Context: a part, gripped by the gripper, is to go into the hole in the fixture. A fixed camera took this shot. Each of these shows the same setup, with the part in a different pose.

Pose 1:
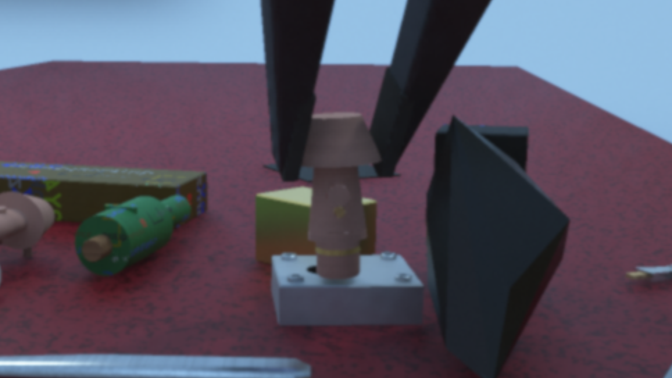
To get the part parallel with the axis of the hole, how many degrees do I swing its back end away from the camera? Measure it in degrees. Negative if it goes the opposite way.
1

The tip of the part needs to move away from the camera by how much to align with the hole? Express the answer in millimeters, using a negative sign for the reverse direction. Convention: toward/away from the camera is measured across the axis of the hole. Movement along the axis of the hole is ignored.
12.9

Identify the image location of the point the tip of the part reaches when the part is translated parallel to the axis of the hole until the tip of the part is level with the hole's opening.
(338, 280)

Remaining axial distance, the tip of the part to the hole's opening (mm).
2.1 mm

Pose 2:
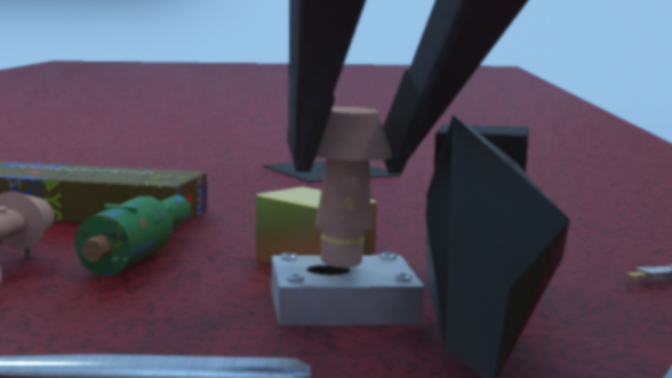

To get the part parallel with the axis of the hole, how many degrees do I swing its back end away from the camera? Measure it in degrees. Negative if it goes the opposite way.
3

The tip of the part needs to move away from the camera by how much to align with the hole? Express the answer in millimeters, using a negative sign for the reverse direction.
-1.5

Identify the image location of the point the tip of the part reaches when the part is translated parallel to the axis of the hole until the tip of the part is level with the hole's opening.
(341, 269)

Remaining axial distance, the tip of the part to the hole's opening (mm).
2.6 mm

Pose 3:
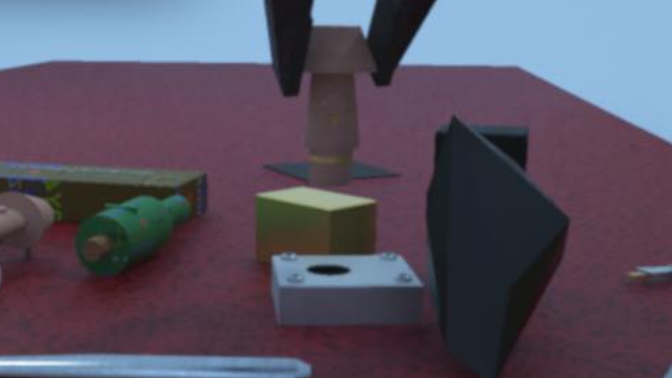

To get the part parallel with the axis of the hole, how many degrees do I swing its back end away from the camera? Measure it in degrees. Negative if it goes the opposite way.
0

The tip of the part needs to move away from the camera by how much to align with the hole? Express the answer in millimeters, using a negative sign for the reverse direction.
0.0

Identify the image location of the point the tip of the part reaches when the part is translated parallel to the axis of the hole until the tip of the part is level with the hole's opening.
(328, 269)

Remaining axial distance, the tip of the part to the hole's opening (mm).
28.8 mm

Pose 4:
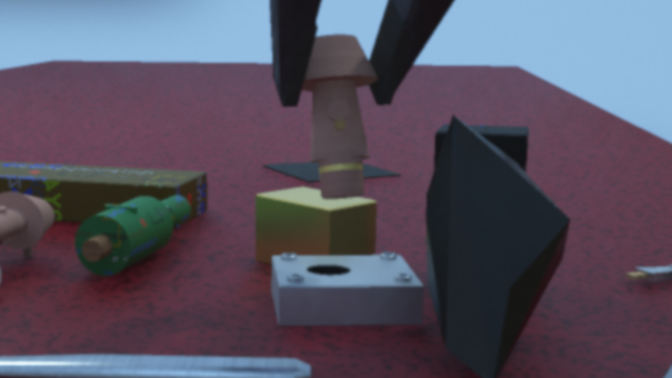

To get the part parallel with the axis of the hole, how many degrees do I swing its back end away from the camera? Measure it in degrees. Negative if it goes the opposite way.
-16

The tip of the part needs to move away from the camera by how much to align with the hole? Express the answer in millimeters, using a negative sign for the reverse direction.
10.8

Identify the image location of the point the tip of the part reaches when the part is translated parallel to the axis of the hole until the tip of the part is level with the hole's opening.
(341, 278)

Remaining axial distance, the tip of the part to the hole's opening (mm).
26.5 mm
